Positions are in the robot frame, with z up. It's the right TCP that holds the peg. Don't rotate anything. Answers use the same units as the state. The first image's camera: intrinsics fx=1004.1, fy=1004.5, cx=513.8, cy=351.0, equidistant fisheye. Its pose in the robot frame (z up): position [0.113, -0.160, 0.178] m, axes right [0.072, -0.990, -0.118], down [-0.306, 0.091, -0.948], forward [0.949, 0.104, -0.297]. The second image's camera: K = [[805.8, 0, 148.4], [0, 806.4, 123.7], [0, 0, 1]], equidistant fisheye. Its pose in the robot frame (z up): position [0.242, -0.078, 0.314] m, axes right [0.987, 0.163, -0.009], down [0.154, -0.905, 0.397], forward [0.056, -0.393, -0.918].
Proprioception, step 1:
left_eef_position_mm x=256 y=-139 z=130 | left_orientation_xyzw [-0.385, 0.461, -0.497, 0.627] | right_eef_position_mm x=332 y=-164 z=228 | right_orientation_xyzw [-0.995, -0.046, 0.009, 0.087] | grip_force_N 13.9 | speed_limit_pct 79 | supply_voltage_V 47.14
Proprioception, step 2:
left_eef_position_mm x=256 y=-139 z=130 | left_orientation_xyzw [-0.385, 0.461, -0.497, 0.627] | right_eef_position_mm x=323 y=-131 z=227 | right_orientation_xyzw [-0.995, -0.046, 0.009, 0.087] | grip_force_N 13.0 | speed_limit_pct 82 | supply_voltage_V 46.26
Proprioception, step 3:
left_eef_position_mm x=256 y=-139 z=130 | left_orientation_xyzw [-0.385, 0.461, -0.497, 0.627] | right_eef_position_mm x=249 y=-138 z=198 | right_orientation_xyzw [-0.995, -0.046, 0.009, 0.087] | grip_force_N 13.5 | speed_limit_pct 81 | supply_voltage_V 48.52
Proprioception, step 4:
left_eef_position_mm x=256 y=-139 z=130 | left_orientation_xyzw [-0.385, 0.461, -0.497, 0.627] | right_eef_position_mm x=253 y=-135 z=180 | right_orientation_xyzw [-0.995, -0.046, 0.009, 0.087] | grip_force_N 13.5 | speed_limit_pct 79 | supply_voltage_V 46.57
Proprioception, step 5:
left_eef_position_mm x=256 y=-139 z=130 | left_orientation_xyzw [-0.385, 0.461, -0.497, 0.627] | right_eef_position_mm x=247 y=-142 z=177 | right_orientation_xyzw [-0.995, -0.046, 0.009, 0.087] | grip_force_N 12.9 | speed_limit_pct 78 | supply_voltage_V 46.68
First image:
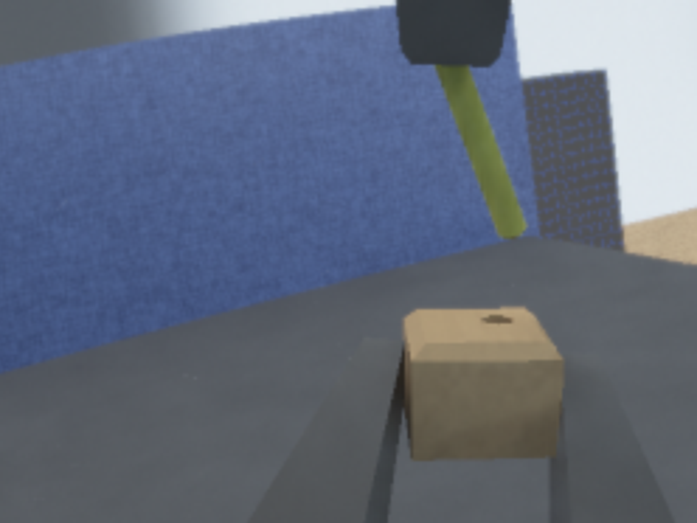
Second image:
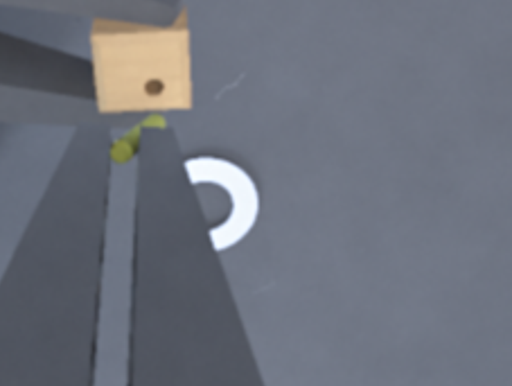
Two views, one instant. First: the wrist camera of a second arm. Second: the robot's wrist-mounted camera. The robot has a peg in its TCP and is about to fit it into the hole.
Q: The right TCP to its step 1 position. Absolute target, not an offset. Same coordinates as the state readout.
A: x=332 y=-164 z=228

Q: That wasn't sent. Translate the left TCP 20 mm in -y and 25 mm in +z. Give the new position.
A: x=256 y=-159 z=155
